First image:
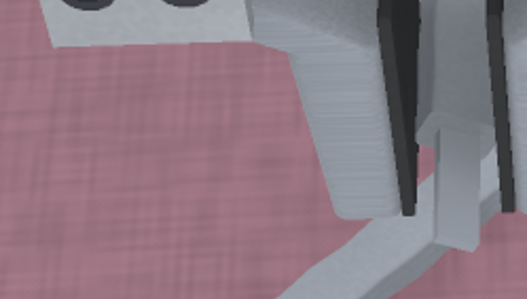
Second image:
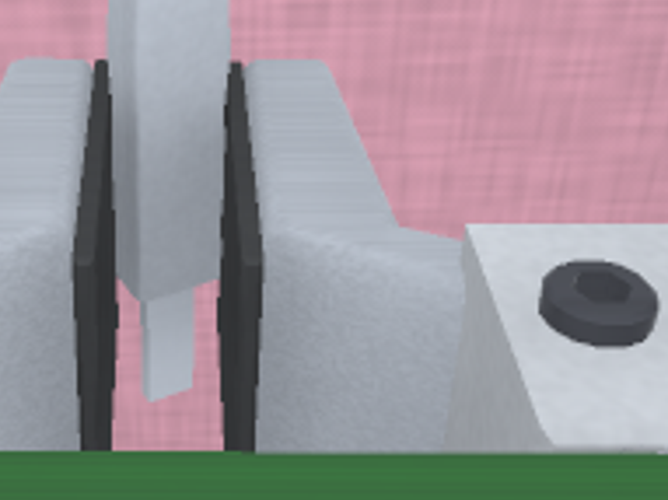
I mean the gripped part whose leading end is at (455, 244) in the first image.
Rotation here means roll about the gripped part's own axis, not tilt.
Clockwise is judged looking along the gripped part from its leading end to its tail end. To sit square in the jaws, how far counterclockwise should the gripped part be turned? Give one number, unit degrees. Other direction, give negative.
27
